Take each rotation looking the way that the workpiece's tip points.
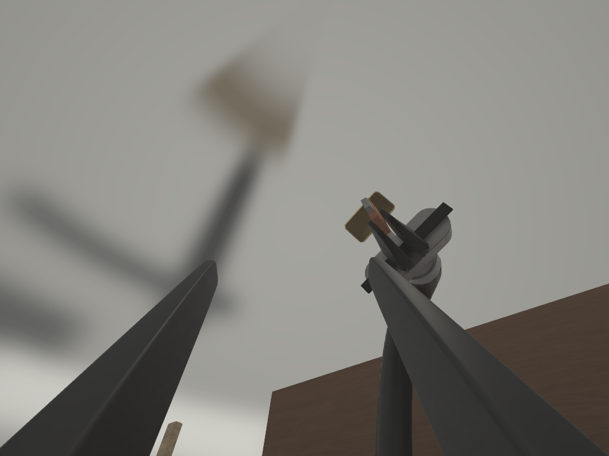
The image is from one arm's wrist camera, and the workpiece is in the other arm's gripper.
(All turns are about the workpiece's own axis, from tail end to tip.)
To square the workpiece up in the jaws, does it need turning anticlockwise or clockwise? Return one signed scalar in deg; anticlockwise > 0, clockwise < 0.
-19
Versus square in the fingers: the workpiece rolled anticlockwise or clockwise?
Anticlockwise
